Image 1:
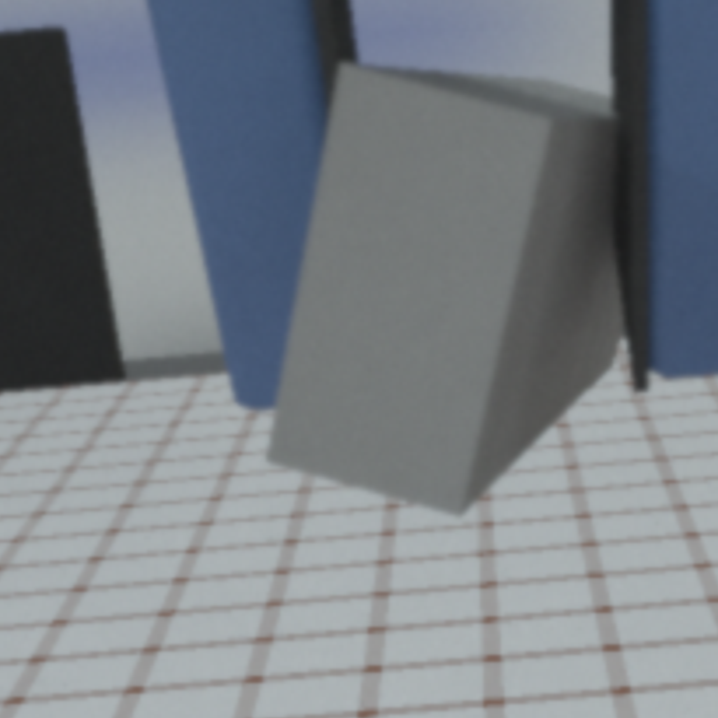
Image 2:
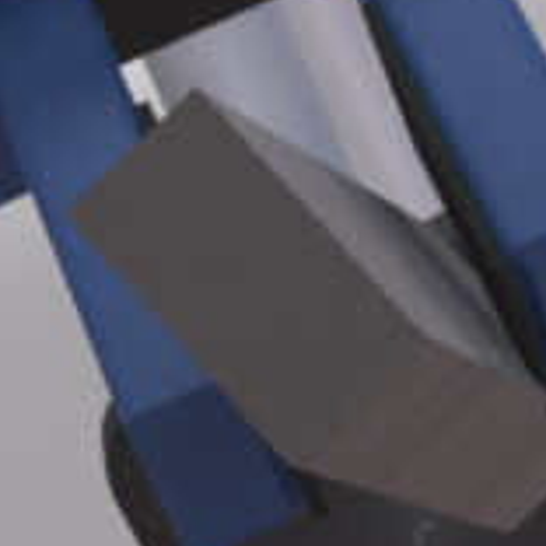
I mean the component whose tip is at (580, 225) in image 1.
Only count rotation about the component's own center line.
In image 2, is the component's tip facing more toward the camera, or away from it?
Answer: toward
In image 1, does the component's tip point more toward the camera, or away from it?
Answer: away
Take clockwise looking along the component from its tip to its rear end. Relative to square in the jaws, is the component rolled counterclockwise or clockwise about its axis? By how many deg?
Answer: 18° counterclockwise
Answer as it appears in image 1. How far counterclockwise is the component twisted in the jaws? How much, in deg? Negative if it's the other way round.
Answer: -18
